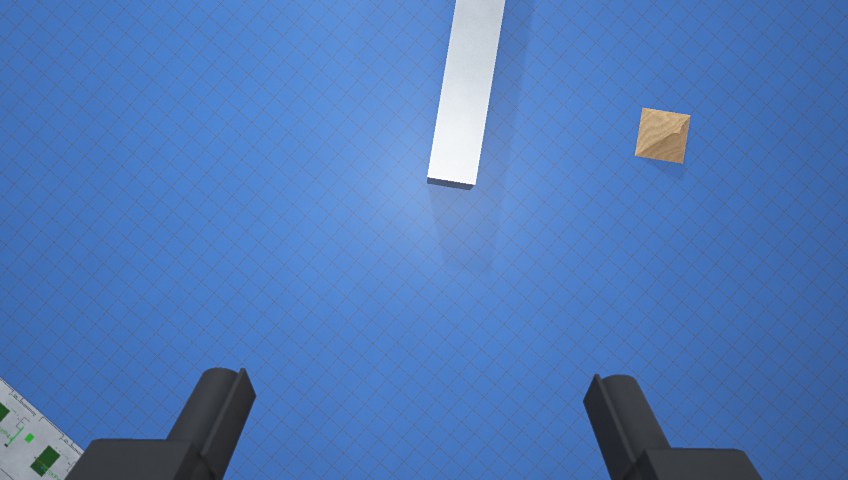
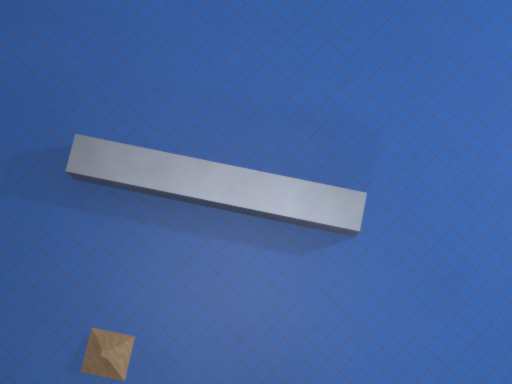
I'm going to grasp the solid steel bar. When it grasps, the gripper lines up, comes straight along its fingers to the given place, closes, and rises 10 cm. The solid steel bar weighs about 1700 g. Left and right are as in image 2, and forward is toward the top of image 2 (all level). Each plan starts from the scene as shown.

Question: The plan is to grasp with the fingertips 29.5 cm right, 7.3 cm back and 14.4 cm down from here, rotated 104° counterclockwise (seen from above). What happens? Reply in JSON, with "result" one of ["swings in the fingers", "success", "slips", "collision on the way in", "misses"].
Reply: {"result": "slips"}

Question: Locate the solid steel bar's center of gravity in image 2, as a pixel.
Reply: (216, 185)

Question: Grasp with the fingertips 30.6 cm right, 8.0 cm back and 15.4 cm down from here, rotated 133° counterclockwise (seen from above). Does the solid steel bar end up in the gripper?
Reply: No.
